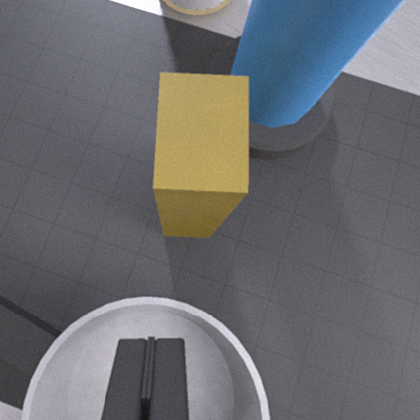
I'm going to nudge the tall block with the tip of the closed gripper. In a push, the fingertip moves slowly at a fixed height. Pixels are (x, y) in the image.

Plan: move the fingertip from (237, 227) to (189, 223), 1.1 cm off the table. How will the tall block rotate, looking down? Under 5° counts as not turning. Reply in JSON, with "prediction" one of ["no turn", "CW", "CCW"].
{"prediction": "CW"}
